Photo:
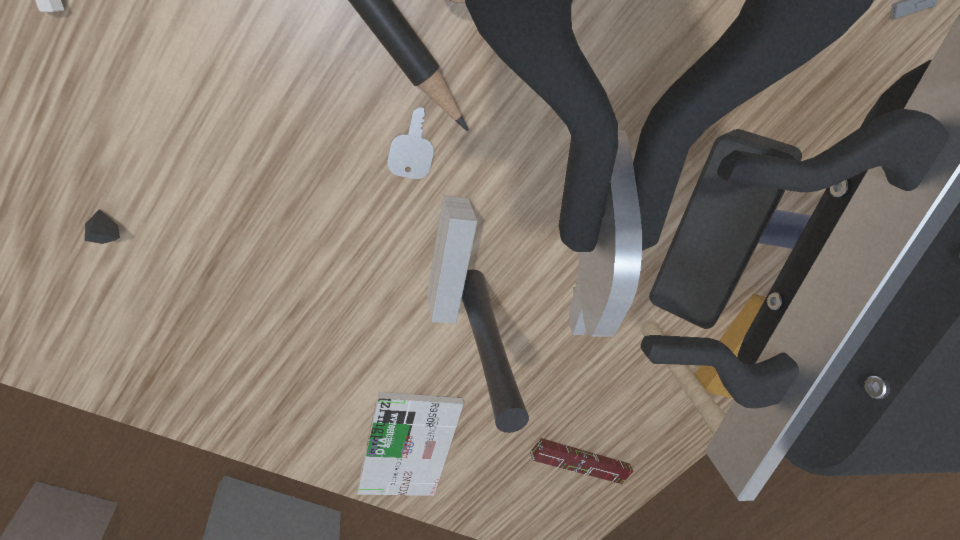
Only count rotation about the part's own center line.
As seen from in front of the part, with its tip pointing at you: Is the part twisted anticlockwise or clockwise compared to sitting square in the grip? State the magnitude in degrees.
anticlockwise, 1.4°

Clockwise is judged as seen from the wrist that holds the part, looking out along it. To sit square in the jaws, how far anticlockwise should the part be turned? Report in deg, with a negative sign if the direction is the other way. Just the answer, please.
1.4
